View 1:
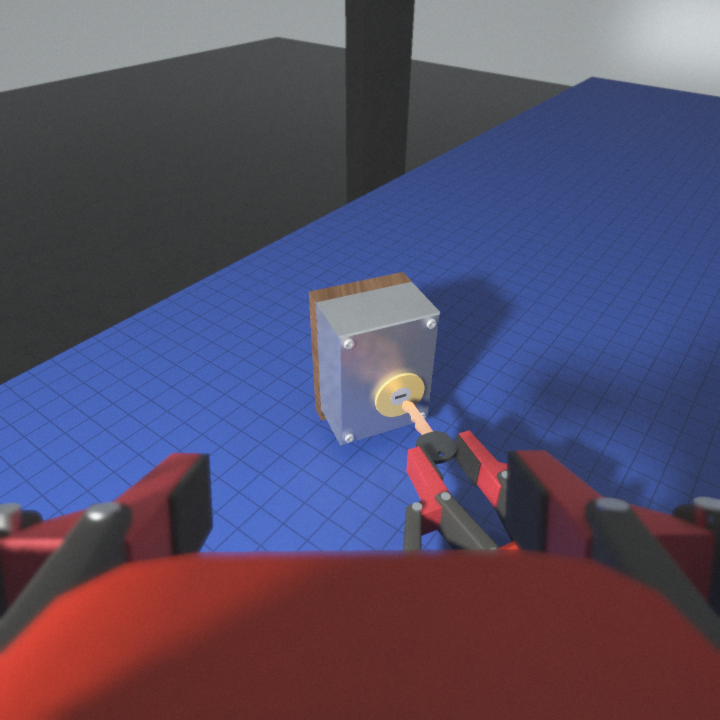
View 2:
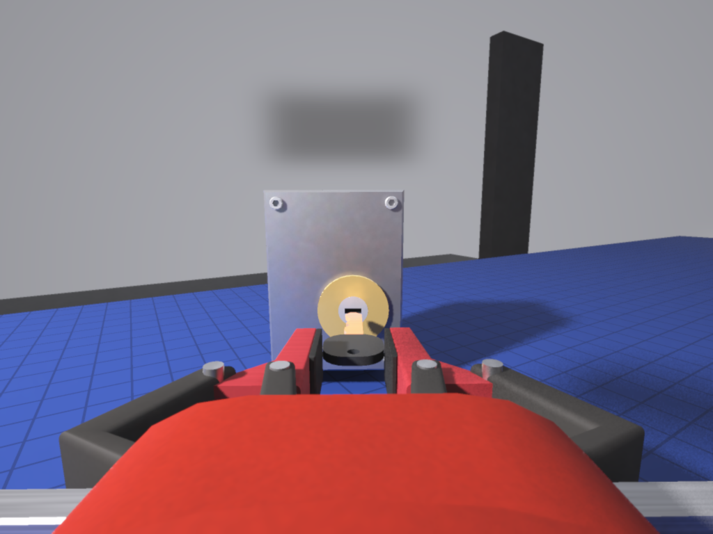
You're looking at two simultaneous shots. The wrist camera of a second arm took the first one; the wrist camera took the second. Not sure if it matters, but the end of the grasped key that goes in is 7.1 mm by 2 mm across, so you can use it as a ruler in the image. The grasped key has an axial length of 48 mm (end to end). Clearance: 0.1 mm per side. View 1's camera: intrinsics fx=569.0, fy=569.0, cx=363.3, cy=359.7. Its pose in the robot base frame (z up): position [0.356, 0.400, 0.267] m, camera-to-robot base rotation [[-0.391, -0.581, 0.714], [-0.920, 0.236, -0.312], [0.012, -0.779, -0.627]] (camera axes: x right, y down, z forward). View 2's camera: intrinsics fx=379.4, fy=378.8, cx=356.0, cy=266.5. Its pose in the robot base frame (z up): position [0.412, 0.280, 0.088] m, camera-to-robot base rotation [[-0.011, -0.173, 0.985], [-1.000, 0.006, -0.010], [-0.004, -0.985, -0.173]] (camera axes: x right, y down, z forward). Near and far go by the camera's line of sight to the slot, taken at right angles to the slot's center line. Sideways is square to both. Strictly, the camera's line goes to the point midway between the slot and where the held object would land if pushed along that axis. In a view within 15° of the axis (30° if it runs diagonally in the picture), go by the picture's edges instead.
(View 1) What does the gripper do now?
It's lined up and straight, so push it straight in.
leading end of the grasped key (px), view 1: (404, 402)
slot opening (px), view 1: (400, 396)
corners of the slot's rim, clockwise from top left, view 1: (395, 396), (406, 393), (406, 396), (394, 399)
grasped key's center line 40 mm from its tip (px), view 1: (437, 449)
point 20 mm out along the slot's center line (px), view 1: (416, 418)
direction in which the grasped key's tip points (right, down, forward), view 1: [-0.39, -0.58, 0.71]
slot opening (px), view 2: (353, 310)
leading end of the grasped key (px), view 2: (353, 314)
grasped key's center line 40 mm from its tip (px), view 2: (353, 351)
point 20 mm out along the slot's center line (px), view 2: (353, 325)
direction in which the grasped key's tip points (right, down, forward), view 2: [-0.01, -0.17, 0.98]
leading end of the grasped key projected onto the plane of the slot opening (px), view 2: (353, 311)
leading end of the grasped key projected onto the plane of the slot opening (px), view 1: (400, 396)
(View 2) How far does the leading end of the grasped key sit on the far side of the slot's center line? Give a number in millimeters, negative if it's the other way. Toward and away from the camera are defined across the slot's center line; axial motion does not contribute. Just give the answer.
+0.1
